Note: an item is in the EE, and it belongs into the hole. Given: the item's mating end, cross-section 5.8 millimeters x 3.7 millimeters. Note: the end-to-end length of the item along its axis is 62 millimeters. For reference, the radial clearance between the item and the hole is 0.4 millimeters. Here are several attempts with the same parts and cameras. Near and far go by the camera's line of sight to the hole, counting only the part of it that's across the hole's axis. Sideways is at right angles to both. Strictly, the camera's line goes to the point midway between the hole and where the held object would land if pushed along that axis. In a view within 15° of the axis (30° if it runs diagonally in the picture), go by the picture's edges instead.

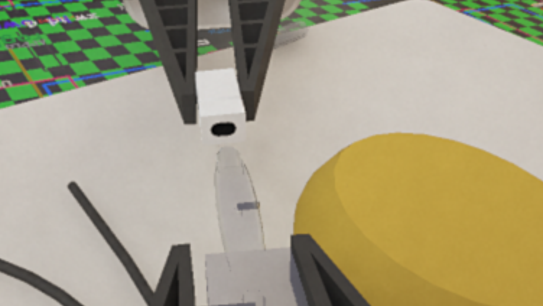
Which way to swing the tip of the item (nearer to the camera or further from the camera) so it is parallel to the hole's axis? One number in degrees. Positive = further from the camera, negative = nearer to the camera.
0

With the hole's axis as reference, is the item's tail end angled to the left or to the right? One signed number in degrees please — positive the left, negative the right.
0

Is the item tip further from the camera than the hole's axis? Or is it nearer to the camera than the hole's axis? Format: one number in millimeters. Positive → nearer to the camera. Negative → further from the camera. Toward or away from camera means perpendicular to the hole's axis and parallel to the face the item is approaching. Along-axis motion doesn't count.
0.0

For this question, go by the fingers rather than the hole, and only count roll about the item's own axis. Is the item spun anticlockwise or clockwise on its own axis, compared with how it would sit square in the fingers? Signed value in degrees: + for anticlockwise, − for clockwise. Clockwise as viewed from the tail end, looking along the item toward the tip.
0

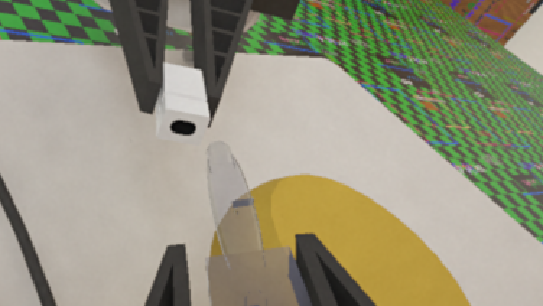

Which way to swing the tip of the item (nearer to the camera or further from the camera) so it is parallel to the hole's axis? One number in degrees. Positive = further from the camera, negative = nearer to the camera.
2

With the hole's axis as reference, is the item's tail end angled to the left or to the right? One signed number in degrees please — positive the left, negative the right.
-3

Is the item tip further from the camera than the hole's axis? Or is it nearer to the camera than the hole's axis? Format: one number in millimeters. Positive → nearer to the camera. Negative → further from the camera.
-2.4

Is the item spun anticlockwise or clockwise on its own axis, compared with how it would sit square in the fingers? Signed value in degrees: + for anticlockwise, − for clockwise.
0

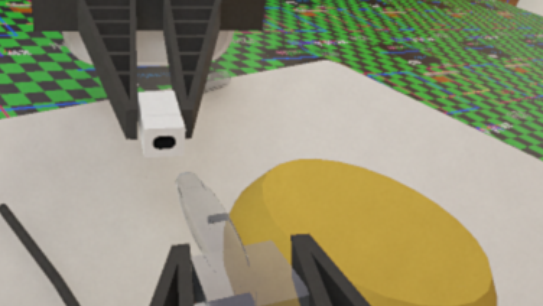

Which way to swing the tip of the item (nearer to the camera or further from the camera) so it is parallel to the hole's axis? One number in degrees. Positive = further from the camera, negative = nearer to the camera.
-4

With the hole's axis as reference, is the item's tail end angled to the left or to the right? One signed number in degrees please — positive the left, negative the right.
-7

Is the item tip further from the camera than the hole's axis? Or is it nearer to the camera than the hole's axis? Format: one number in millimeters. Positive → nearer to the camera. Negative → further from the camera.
0.4

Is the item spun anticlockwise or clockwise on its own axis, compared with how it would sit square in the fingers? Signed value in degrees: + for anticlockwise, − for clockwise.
-1

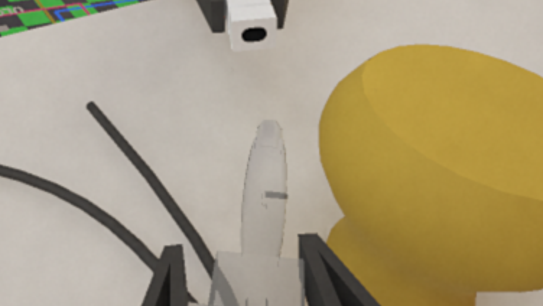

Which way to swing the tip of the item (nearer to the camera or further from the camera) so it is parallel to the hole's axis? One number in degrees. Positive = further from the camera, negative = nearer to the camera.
6

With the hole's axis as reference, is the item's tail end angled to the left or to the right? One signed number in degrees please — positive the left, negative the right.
14

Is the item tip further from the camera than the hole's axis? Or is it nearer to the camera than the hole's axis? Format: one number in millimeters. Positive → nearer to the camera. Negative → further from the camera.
-8.7

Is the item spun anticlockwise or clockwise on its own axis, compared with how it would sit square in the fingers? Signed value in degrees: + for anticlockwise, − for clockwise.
1

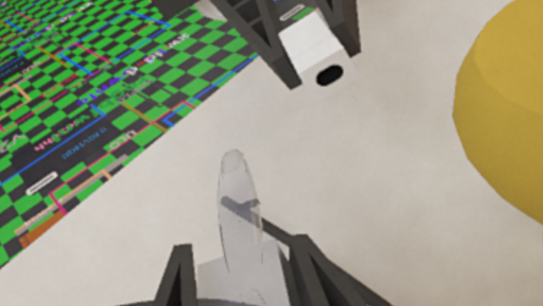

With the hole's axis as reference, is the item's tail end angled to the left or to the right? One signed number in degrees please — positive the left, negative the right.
4

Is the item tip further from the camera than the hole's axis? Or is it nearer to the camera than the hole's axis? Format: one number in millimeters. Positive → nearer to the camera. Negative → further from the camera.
-10.3

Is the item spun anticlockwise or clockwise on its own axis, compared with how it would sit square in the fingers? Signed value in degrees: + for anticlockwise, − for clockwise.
22

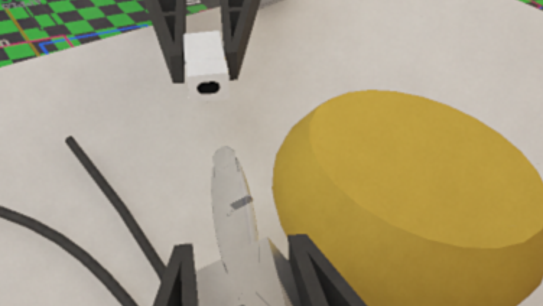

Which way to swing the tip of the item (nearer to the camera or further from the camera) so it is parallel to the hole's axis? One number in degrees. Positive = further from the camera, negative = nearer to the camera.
-4

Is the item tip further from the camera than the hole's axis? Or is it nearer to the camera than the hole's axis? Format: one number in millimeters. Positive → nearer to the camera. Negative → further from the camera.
-0.4

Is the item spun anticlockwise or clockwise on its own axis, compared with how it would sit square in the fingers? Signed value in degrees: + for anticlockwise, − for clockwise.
29

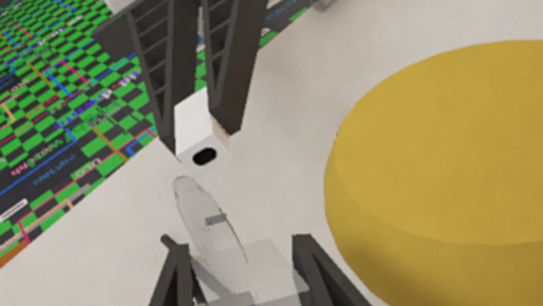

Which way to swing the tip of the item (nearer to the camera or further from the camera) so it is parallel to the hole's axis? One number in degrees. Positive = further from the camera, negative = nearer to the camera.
-10

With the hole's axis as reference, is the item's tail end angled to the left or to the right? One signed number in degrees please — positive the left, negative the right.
-14

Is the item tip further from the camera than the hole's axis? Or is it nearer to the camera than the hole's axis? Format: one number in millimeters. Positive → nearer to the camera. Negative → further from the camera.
-4.1

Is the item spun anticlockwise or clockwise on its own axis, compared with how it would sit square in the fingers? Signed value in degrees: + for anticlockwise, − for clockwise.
1
